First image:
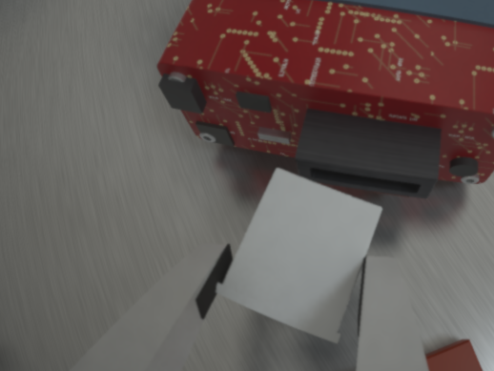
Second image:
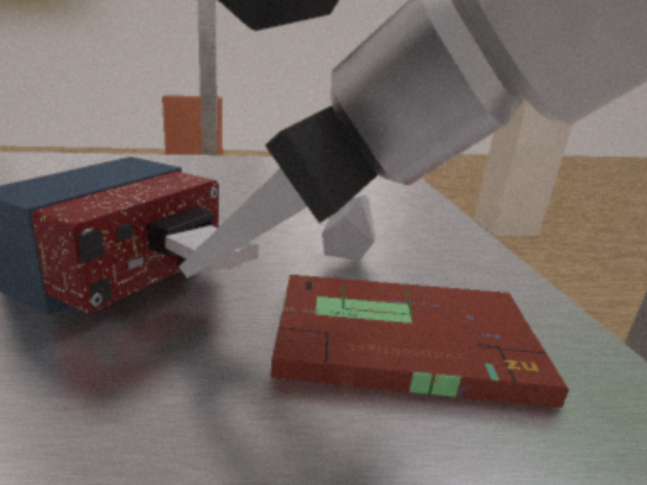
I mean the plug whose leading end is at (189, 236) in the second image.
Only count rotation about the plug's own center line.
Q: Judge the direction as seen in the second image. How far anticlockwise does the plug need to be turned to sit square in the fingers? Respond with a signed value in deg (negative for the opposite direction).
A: +7.0

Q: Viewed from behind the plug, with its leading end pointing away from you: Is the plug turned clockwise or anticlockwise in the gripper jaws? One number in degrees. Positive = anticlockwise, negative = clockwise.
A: -7.0

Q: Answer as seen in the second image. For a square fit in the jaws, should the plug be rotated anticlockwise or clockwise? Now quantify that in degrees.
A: Anticlockwise, 7.0°

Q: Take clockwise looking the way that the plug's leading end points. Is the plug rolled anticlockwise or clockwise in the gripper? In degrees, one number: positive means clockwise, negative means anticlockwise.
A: +7.0
